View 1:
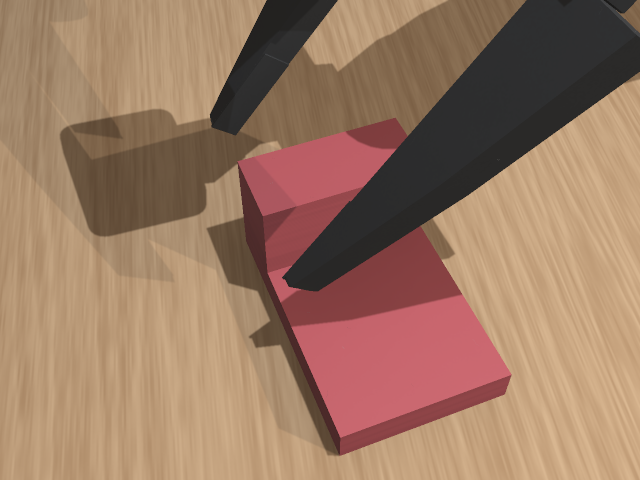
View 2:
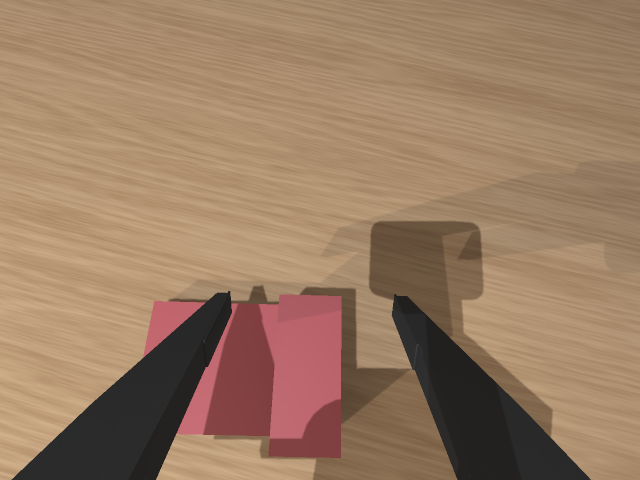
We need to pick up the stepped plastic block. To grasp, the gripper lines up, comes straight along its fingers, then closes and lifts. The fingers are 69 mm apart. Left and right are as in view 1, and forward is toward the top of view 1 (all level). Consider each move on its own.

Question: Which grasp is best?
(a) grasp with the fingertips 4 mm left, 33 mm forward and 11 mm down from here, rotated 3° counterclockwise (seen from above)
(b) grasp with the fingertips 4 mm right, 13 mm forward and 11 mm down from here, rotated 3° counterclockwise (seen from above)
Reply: (b)

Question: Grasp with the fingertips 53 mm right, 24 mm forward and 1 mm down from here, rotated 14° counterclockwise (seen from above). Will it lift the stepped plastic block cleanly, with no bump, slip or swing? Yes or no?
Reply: No

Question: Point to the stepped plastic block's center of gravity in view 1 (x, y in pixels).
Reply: [353, 259]

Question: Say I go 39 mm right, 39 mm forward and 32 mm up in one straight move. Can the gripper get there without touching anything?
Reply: Yes

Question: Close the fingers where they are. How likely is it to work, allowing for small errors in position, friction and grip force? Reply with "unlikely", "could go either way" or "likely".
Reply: likely

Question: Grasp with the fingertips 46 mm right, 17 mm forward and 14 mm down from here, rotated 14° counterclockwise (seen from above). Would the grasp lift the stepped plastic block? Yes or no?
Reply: Yes

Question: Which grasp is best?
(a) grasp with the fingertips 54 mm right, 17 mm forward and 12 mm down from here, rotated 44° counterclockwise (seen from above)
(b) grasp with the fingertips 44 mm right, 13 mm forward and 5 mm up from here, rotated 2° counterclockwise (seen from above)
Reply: (b)

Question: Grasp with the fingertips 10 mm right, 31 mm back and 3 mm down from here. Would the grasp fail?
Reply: Yes

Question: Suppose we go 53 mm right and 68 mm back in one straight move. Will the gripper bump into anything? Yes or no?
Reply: Yes

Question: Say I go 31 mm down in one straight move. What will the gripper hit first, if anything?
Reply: The stepped plastic block

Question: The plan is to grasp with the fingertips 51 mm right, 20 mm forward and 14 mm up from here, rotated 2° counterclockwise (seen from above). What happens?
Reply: The fingers miss it, and close on air.

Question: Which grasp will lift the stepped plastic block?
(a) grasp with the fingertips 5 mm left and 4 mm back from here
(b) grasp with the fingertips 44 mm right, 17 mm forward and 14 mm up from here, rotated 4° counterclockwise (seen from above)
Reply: (a)
